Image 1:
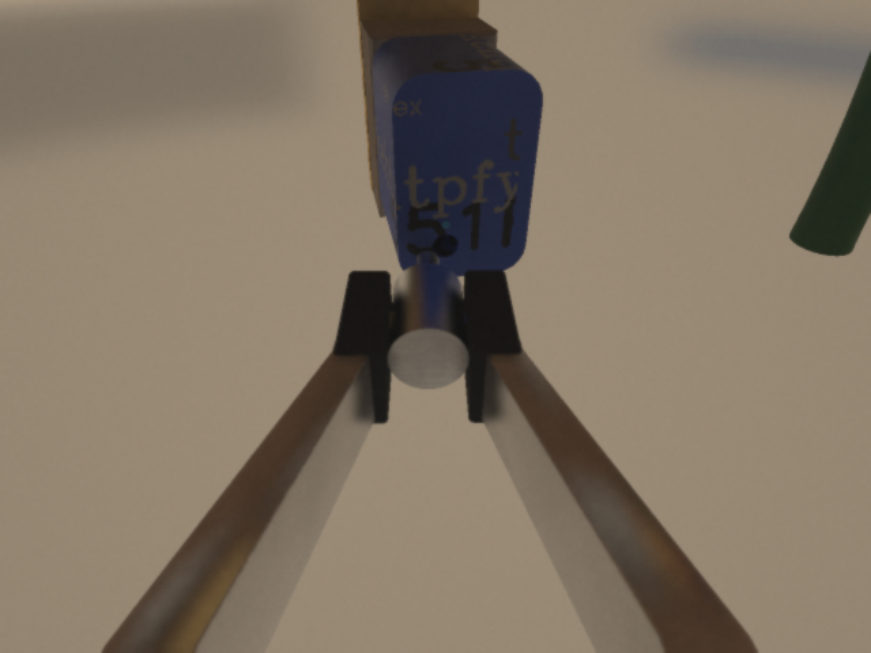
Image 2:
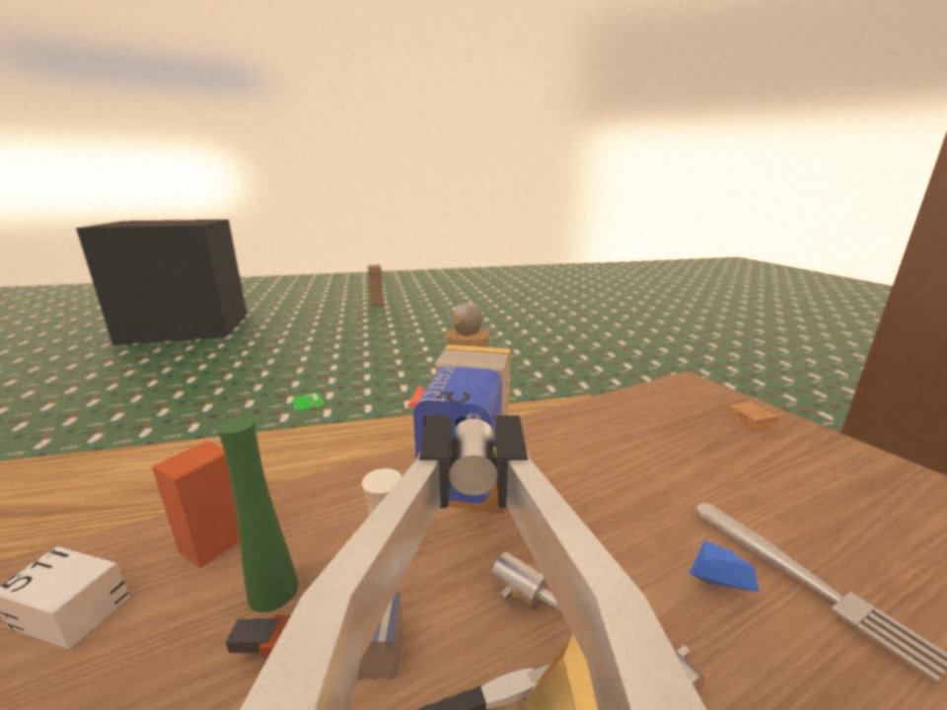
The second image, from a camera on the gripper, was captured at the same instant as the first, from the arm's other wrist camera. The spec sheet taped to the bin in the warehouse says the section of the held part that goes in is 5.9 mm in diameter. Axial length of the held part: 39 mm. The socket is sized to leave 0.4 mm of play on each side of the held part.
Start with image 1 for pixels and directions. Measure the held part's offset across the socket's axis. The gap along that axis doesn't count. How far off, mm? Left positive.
5.7 mm

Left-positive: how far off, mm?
5.7 mm

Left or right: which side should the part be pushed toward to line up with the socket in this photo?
right

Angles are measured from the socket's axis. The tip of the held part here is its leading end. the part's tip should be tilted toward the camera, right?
yes

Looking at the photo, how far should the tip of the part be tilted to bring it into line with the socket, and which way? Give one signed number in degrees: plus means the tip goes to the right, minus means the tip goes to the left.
-10°

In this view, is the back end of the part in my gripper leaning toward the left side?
Yes

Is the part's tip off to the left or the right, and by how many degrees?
The right, 10°

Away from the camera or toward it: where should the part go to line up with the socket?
Toward it

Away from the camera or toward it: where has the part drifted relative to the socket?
Away from it

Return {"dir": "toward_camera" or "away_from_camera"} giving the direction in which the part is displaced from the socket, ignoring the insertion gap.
{"dir": "away_from_camera"}
